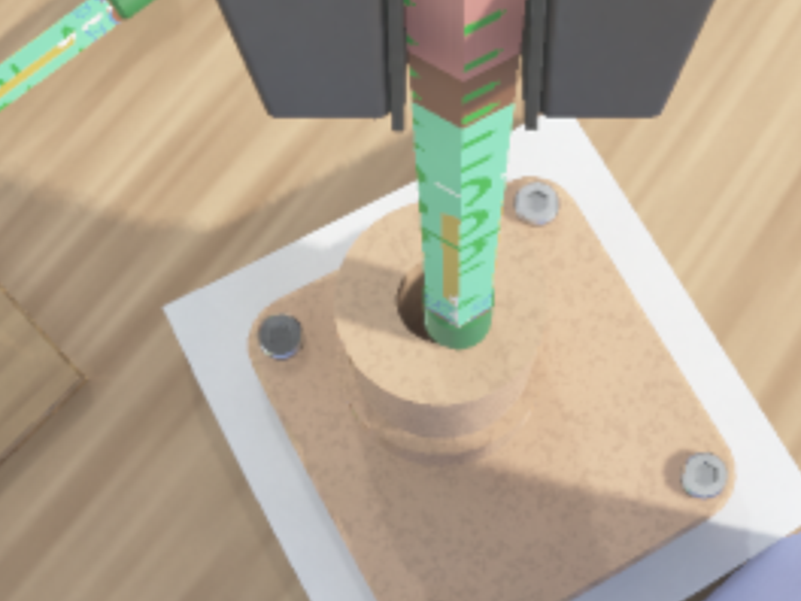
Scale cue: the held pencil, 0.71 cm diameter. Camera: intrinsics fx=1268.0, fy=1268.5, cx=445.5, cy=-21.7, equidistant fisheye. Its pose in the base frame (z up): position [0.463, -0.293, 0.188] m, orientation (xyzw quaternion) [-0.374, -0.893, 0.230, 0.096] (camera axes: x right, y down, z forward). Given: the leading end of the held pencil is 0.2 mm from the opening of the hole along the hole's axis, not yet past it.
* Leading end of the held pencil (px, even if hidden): (458, 319)
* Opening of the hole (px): (440, 300)
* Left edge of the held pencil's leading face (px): (434, 319)
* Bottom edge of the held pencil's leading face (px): (458, 342)
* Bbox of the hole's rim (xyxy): [396, 257, 485, 343]
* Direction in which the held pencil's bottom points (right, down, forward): [0.00, 0.48, 0.88]
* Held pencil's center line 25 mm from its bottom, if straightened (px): (460, 254)
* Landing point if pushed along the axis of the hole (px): (458, 320)
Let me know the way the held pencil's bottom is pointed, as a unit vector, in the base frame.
[0.00, 0.00, -1.00]
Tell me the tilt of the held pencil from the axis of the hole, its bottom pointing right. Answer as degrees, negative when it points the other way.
0
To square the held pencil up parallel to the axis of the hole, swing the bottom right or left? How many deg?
0°
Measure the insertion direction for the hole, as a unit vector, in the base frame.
[0.00, 0.00, -1.00]
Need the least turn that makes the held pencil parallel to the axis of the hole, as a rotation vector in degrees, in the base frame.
[0, 0, 0]
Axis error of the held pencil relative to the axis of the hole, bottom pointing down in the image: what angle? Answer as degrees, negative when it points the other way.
0
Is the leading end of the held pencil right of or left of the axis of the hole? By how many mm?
1.9 mm right
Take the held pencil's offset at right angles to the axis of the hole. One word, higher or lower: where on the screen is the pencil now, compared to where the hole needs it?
lower
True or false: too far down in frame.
True
